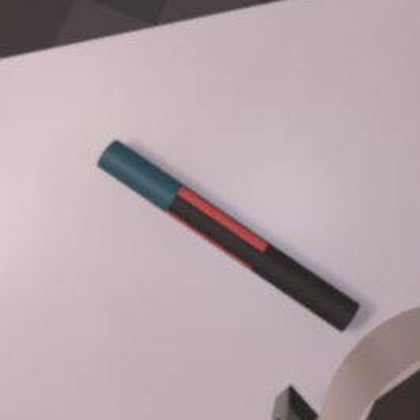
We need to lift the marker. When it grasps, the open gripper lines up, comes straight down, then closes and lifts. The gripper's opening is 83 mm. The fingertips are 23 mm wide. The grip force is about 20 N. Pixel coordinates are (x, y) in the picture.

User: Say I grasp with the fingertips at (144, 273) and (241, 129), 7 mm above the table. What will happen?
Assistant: It's held firmly, and lifts cleanly.
